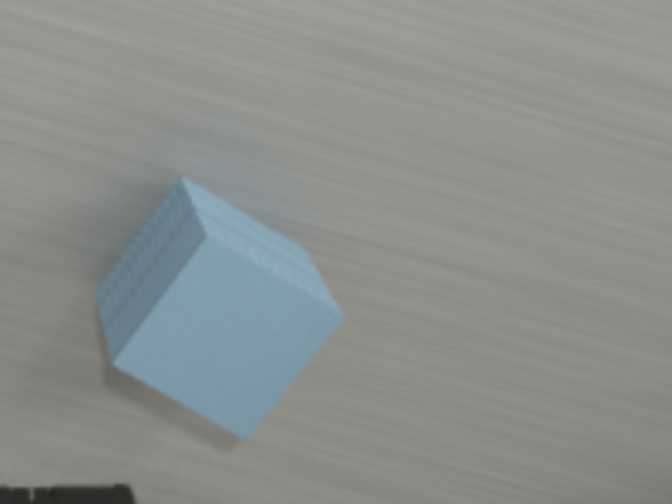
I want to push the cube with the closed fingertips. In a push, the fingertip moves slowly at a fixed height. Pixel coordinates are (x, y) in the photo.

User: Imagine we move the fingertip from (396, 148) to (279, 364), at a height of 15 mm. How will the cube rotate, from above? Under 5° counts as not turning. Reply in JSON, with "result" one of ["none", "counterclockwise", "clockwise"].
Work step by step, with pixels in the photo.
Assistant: In the photo, it goes mostly down.
The center of mass is at (212, 304).
The push's line passes right of the center of mass.
Pushing down, right of the center of mass, turns it clockwise.
Answer: {"result": "clockwise"}
